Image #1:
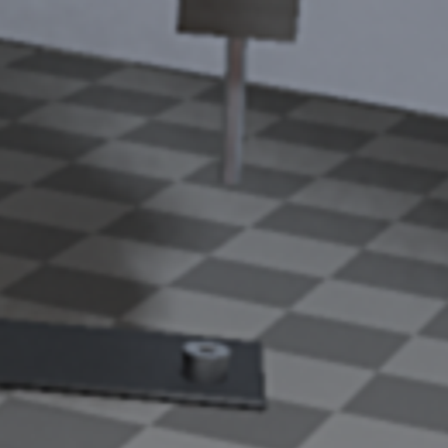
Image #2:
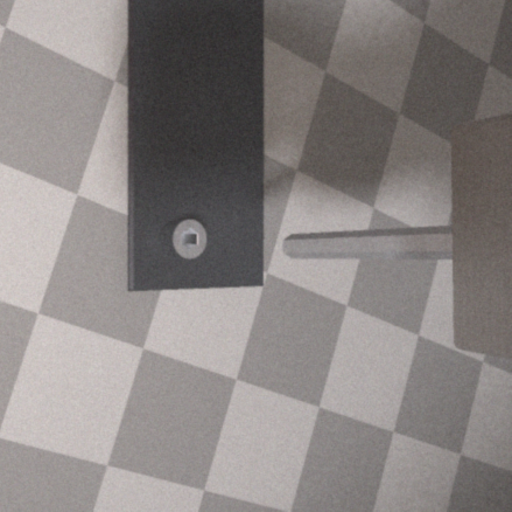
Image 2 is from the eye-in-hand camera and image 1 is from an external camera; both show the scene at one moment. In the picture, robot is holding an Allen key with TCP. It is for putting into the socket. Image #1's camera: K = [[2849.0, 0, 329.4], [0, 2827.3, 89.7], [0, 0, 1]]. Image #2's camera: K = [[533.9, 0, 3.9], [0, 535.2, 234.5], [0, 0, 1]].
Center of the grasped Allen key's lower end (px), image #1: (229,182)
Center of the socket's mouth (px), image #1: (206,349)
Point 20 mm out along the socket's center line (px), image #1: (217,245)
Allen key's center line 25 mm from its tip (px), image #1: (236,46)
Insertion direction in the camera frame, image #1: [-0.11, 0.97, 0.22]
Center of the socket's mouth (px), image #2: (190,239)
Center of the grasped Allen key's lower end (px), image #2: (290,246)
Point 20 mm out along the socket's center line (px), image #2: (260,240)
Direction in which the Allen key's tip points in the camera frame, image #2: [-0.29, 0.04, 0.96]
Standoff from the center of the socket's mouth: 33.9 mm
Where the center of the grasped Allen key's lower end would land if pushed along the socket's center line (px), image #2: (160,242)
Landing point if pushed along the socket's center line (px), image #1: (210,362)
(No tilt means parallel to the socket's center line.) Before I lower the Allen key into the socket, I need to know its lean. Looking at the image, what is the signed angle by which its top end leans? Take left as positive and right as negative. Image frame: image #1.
3°
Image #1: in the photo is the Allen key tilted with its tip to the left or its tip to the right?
right
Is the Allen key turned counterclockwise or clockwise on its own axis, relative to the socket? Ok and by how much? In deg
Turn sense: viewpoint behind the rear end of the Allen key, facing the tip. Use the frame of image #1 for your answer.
0°
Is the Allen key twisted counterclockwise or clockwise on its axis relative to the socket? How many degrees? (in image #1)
0°
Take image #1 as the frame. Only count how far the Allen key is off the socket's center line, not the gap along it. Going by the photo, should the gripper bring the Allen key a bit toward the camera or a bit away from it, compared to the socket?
A bit away from the camera, 7.2 mm.
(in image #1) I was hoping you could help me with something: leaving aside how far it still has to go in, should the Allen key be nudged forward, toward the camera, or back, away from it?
back
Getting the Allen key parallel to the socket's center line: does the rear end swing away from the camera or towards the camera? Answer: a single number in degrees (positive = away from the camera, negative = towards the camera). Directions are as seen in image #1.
0
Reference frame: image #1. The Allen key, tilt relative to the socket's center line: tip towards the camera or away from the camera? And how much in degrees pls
0°
